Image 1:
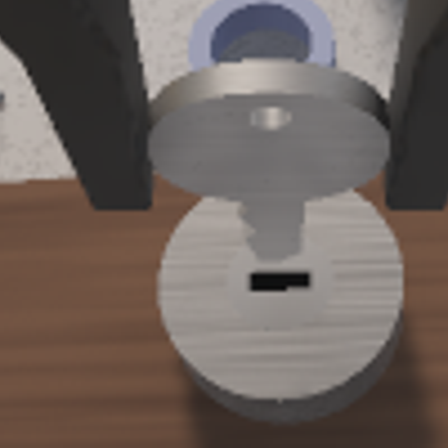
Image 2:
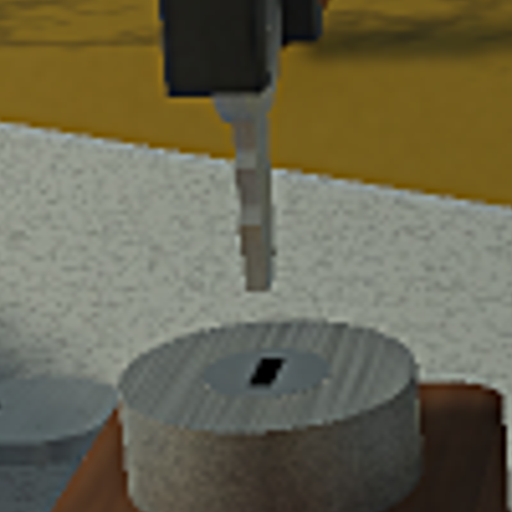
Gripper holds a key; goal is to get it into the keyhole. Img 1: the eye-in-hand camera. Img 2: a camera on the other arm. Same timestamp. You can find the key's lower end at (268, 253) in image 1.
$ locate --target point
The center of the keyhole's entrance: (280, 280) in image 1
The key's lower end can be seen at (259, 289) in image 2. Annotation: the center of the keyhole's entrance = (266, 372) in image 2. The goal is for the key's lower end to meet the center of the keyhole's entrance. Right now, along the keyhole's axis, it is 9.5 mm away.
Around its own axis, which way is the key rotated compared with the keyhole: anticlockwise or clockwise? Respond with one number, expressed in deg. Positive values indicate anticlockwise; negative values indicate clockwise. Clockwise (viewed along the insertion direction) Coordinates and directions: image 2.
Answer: 0.0

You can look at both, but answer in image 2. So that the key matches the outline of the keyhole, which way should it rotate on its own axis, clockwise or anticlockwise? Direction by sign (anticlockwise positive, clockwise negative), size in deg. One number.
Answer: 0.0

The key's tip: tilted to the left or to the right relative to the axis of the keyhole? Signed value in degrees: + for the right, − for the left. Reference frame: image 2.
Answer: -1.5

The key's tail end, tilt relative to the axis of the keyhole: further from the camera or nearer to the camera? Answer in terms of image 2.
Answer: further

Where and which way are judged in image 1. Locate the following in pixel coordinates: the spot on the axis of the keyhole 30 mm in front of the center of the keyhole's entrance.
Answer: (256, 176)

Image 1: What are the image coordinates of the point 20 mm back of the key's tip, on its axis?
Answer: (268, 180)

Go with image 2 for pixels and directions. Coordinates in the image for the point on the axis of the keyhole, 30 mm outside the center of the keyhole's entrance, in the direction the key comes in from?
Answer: (242, 98)

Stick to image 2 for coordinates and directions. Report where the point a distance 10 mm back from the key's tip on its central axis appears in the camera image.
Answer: (253, 195)

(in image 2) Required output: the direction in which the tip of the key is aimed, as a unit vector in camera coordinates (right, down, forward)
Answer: [0.07, 0.98, 0.17]

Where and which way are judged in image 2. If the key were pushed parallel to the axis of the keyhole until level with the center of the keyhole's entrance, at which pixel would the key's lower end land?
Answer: (266, 374)

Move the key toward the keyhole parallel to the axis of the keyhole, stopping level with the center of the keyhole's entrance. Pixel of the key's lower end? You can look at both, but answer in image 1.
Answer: (275, 281)
